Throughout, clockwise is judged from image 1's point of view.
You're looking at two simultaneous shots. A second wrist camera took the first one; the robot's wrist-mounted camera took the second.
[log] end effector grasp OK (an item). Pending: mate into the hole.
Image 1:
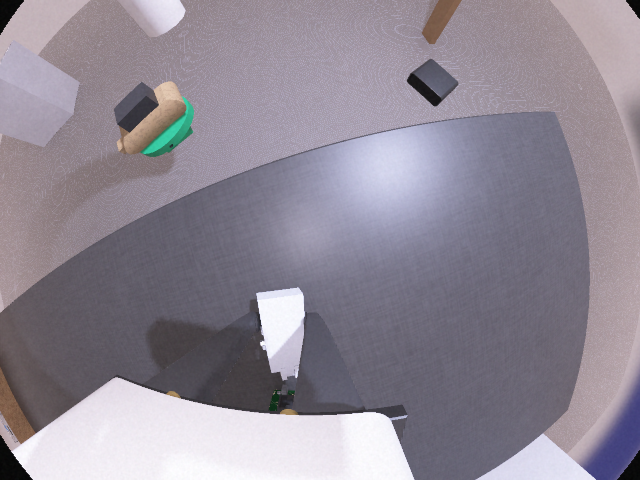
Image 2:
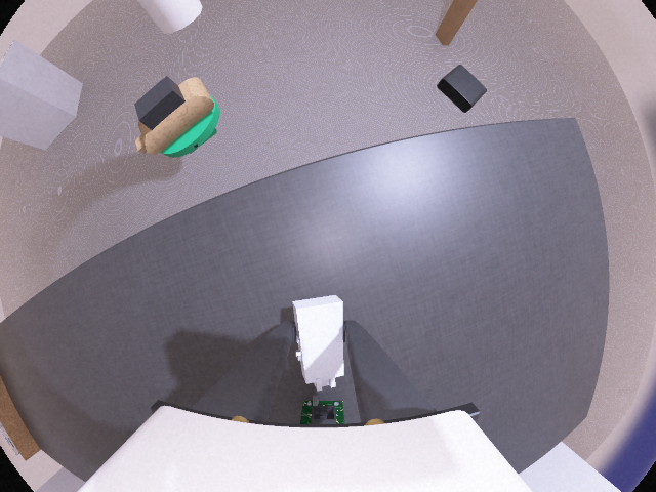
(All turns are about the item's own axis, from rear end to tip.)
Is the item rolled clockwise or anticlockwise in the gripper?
anticlockwise
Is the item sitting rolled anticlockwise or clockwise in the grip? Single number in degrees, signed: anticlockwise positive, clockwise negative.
18
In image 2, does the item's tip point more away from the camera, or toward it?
away
